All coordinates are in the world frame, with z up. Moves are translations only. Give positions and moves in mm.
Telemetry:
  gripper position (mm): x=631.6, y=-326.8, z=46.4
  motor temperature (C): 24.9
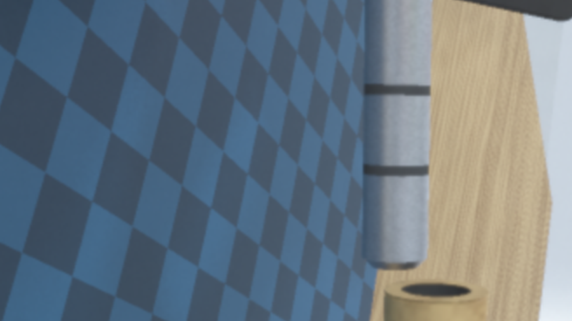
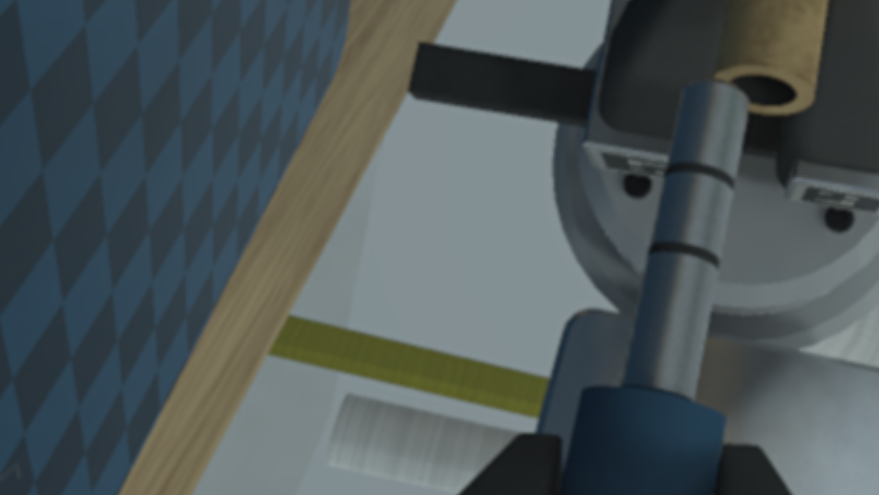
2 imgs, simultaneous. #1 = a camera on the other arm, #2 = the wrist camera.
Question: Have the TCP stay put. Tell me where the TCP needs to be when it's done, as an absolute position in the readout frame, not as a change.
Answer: x=631.6, y=-326.8, z=46.4
